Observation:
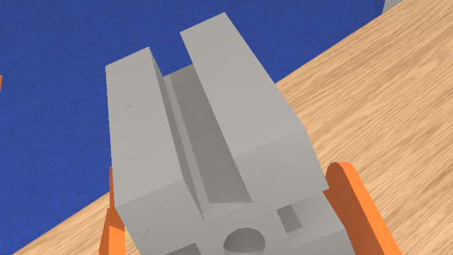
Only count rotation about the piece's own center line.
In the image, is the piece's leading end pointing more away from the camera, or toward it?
Away
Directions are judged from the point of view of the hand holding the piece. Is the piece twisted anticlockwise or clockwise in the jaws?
Anticlockwise
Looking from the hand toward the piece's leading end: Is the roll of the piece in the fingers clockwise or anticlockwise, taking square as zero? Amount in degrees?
24.3° anticlockwise
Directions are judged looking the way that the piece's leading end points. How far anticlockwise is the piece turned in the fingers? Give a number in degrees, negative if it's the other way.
+24.3
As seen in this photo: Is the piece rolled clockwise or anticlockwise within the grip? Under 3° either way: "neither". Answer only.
Anticlockwise
